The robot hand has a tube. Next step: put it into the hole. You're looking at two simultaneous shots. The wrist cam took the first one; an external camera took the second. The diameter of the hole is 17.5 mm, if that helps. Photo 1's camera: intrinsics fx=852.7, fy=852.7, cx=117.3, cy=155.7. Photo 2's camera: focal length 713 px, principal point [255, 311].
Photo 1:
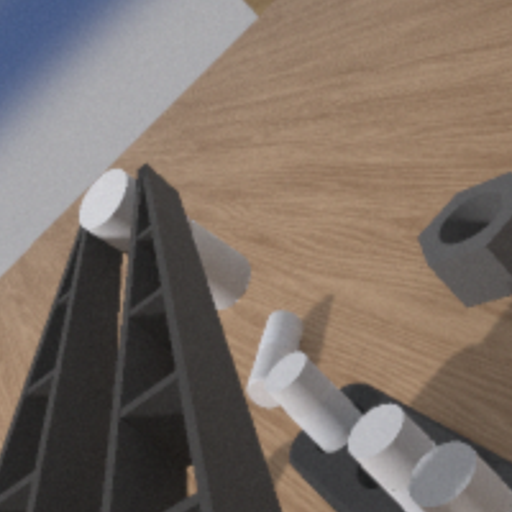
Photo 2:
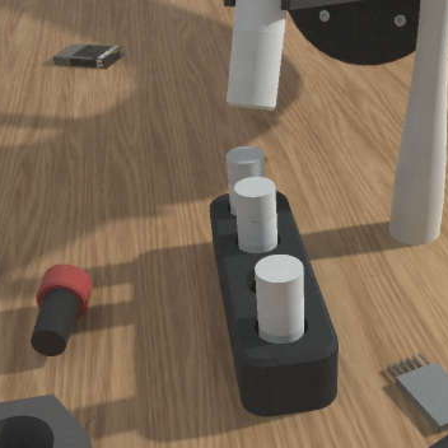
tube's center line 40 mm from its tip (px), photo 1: [108, 202]
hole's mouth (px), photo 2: [268, 279]

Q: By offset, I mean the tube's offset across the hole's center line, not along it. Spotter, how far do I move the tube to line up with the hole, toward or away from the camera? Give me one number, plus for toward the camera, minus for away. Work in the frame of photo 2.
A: +3 mm
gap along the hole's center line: 62 mm
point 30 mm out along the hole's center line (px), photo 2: [264, 205]

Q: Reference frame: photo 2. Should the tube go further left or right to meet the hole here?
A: right

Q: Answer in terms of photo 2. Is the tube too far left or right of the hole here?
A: left
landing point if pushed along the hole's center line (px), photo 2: [260, 274]

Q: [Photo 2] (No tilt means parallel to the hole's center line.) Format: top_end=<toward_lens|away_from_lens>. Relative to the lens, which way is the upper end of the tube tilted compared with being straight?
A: top_end=away_from_lens

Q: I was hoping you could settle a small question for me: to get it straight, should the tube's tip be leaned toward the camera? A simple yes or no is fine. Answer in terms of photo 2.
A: No
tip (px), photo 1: [229, 283]
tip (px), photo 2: [250, 107]
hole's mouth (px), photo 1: [384, 459]
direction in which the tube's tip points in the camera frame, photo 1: [0.72, 0.51, 0.48]
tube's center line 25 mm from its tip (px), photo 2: [259, 18]
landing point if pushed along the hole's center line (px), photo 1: [397, 457]

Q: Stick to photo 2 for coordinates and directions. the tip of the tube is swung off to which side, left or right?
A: left

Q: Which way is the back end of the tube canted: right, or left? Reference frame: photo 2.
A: It's canted right.
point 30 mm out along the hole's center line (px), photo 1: [306, 378]

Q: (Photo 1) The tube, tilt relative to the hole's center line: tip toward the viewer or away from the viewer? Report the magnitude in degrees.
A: away, 21°

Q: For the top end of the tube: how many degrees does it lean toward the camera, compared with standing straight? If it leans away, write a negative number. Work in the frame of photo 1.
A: +21°
